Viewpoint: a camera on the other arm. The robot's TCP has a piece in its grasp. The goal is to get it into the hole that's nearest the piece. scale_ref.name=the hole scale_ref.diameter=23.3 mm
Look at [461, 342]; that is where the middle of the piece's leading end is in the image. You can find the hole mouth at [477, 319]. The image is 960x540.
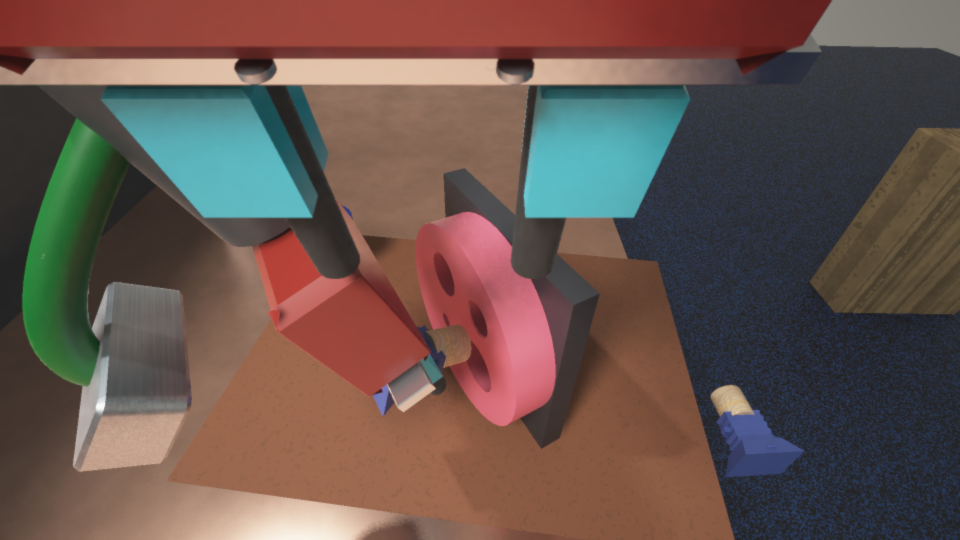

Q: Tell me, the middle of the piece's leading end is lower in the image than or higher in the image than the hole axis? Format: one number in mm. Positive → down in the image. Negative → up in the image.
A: 9.0
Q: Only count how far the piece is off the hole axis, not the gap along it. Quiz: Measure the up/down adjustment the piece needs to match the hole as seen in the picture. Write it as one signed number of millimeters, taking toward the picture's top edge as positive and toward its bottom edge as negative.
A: +9.0 mm
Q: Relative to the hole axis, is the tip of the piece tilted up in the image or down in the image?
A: down
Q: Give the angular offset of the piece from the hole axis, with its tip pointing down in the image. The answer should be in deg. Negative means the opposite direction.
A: 7.7
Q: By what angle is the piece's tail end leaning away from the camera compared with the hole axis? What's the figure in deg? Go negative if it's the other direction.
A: -13.9
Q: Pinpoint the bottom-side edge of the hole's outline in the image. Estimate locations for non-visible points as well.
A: [484, 337]
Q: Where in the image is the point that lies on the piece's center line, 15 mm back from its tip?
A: [439, 348]
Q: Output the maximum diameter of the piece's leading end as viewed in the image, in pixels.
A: 36 px
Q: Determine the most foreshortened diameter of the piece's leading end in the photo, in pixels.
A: 18 px
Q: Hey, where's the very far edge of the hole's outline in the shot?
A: [471, 322]
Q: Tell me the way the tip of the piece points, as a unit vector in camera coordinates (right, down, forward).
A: [0.81, -0.12, 0.57]
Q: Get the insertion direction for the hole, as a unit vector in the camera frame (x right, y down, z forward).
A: [0.87, -0.32, 0.38]
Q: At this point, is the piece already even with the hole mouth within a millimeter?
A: no
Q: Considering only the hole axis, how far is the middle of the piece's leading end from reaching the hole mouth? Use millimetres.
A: 15.3 mm
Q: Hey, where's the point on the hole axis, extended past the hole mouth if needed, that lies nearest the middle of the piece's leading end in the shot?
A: [455, 328]
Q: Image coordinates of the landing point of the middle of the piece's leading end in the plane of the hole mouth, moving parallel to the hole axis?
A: [483, 333]
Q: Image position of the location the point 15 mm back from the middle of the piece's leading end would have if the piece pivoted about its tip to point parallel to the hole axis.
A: [438, 352]
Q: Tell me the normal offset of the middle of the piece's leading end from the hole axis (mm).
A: 9.1 mm
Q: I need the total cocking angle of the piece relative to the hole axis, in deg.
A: 15.9°
